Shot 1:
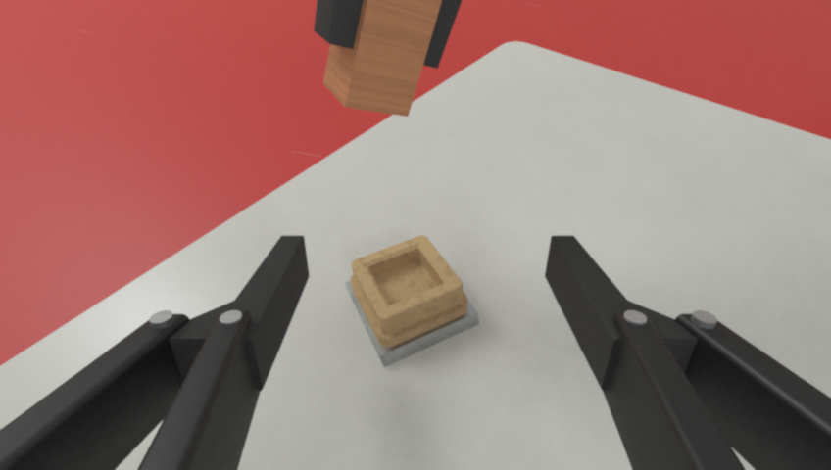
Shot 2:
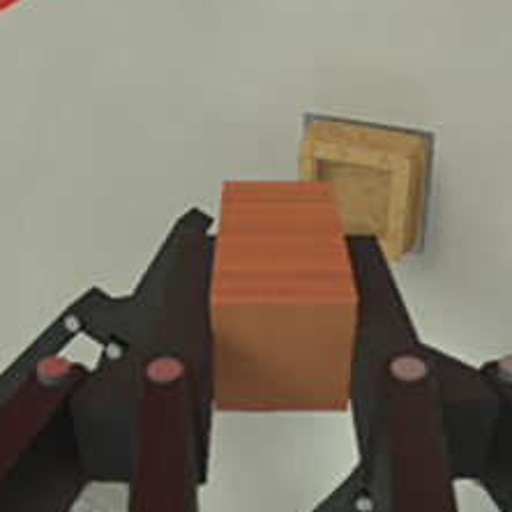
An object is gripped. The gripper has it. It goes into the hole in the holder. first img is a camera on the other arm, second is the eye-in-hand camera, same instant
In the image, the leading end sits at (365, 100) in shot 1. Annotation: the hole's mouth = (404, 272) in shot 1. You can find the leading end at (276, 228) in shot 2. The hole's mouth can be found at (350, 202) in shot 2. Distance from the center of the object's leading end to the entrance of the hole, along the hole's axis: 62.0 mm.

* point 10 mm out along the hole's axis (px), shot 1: (402, 253)
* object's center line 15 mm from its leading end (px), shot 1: (376, 53)
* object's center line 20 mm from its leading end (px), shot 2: (278, 277)
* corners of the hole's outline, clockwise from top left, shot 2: (315, 160), (390, 173), (383, 243), (312, 229)
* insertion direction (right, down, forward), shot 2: [0.39, -0.42, 0.82]
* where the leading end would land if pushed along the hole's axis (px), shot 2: (358, 136)
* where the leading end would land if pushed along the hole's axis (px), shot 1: (386, 240)

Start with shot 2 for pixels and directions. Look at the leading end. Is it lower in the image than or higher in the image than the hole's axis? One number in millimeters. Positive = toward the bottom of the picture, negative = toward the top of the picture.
-20.9

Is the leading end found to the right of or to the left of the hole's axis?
right

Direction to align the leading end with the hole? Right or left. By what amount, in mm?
1.2 mm left

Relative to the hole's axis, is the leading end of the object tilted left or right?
left
